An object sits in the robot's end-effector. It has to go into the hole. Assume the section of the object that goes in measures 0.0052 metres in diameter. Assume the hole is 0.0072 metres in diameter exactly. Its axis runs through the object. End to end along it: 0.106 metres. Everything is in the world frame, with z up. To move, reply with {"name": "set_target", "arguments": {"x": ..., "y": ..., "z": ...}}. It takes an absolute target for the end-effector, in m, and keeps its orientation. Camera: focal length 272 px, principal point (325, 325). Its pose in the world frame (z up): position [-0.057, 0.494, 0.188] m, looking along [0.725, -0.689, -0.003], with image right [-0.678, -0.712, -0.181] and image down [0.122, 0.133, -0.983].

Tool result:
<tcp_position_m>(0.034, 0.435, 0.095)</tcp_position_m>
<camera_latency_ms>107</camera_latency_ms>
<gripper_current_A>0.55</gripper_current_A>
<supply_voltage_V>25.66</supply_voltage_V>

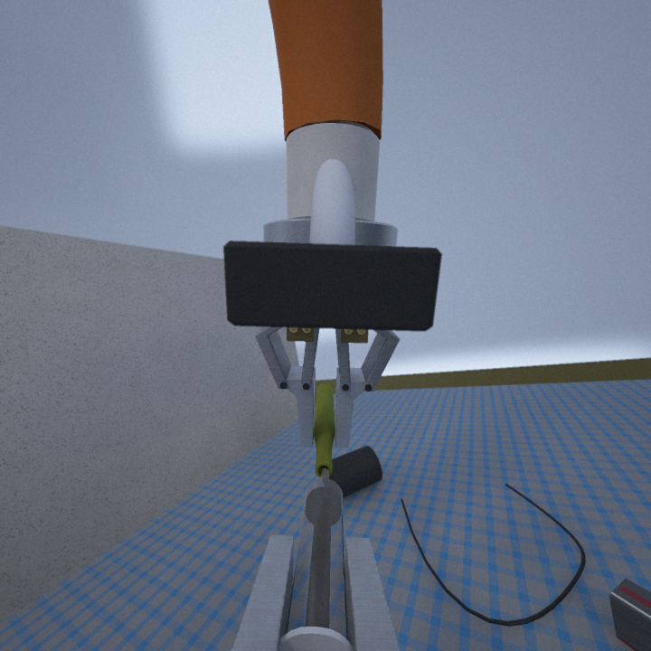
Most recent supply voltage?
25.66 V
